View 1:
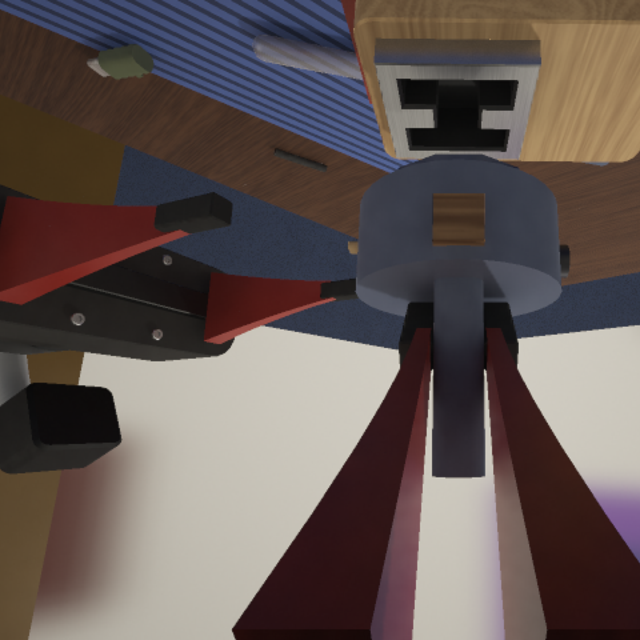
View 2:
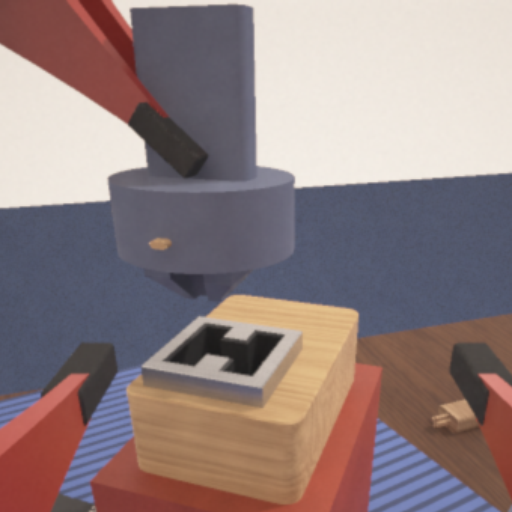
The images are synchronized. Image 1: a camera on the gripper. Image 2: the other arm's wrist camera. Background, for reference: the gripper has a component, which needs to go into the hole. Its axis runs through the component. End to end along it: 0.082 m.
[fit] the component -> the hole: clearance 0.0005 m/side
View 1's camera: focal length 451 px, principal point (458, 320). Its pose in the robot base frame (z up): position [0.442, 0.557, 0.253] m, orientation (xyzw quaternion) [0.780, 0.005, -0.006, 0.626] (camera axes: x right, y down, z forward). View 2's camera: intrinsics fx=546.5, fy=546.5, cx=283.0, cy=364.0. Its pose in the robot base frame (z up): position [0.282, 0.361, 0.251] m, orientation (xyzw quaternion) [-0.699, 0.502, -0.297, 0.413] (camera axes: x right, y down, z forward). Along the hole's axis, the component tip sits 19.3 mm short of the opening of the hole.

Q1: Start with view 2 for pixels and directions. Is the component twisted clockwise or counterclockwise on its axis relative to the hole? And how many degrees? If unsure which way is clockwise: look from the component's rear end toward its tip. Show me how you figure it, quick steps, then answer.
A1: Across its tip, its midline runs from (193, 291) to (226, 295)
Matched to the hole, that would run from (193, 291) to (226, 295)
So it's rolled about 0°
Final answer: 0°
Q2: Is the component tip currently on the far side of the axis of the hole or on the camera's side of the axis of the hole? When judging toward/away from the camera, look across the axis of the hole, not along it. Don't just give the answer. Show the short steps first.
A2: View 2: tip at (209, 293), hole at (226, 347)
View 1: tip at (458, 166), hole at (457, 119)
Let g be the gap along the axis, d the offset away from view 2's camera, and s the offset to the right in view 2
s ≈ -4.7 mm
In view 2 it looks 18.6 mm out along the axis: 0.89 g + 0.45 d + 0.01 s = 18.6
In view 1 it looks 0.5 mm across the axis (right is positive): 0.89 d + 0.45 s = 0.5
Solving: g = 19.5 mm, d = 2.9 mm
Final answer: Far side
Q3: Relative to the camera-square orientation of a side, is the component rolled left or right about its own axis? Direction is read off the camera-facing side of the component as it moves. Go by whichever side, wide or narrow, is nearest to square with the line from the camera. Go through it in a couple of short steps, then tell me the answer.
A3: Across its tip, its midline runs from (193, 291) to (226, 295)
Square to the camera, that would run from (191, 294) to (228, 292)
So it's rolled about 27° left
Final answer: Left
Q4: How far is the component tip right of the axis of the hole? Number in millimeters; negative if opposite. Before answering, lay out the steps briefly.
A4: Tip at (209, 293), hole at (226, 347)
Gap along the axis ≈ 19.3 mm
Pushed straight in, it lands at (213, 344)
Its miss has a component of 13.2 px left
Scale that way ≈ 2.81 px/mm
Offset = 13.2 / 2.81 = 4.7 mm
Final answer: -4.7
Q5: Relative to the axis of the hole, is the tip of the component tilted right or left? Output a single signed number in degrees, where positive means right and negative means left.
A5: 0
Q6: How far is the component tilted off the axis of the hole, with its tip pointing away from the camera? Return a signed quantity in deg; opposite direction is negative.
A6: -1
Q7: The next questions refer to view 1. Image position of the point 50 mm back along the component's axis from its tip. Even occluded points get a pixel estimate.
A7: (458, 339)
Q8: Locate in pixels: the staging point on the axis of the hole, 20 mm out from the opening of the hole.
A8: (456, 178)
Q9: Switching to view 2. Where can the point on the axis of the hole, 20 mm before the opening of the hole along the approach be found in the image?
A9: (223, 294)
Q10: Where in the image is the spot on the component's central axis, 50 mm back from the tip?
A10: (199, 136)
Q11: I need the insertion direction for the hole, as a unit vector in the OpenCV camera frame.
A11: [0.00, 0.88, 0.48]
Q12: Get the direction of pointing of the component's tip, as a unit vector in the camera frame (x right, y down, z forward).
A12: [0.00, 0.88, 0.47]
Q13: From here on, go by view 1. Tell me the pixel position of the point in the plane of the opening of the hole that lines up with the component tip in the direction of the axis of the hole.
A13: (459, 107)
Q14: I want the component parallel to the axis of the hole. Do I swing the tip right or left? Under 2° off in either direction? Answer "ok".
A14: ok
